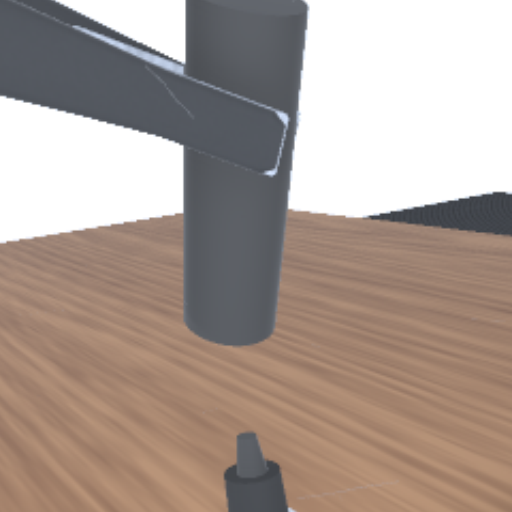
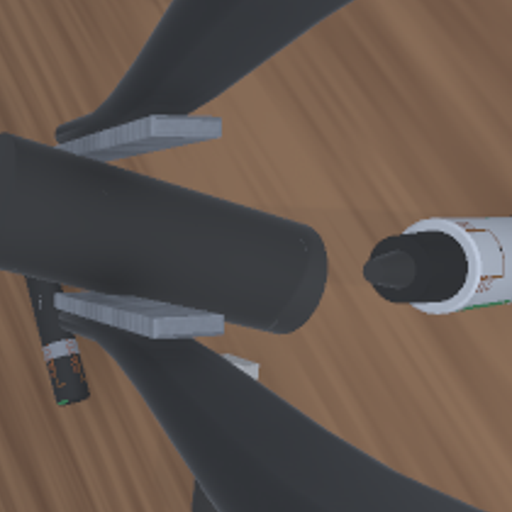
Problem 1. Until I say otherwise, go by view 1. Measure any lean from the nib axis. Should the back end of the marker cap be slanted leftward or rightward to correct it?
It should be slanted leftward.
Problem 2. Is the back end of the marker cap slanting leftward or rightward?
It slants rightward.
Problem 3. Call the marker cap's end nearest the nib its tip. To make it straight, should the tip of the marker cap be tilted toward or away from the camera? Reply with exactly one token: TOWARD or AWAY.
TOWARD
